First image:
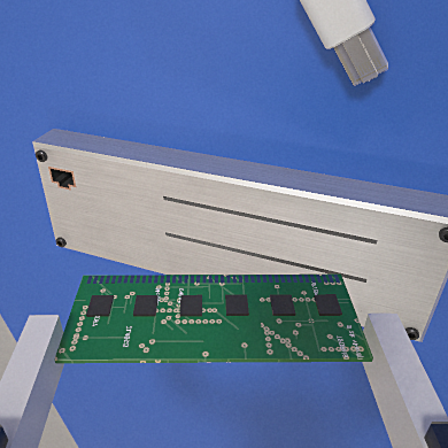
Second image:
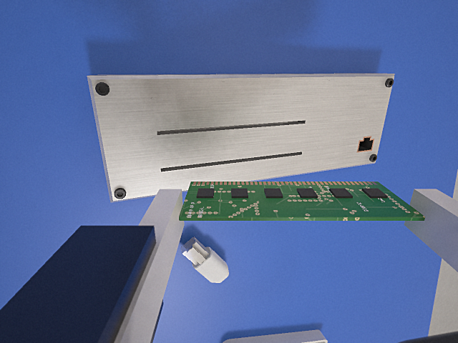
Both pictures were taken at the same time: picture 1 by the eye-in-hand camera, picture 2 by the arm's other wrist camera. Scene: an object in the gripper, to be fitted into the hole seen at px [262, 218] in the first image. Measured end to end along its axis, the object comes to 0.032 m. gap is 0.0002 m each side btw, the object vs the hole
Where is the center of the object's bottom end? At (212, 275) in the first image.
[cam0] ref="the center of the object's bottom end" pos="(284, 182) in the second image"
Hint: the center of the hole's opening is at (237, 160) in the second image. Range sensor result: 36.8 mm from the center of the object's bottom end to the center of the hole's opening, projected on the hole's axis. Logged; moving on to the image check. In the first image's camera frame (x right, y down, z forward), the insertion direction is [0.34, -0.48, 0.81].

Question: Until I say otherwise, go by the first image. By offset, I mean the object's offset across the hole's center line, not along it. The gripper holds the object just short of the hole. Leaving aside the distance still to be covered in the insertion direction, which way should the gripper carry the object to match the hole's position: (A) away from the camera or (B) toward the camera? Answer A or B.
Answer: B

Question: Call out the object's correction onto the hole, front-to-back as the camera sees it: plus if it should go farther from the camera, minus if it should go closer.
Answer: -2.6 mm

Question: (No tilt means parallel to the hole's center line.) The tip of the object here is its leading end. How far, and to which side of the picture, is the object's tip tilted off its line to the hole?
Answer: 19.3° to the left

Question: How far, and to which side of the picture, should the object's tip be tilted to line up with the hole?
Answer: 19.3° to the right
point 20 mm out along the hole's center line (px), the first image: (249, 249)
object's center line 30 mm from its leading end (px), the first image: (213, 354)
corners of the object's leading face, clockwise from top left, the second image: (195, 181), (373, 181), (372, 184), (195, 184)
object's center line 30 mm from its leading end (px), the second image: (300, 216)
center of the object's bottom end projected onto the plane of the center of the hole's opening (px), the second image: (251, 158)
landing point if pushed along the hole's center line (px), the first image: (241, 214)
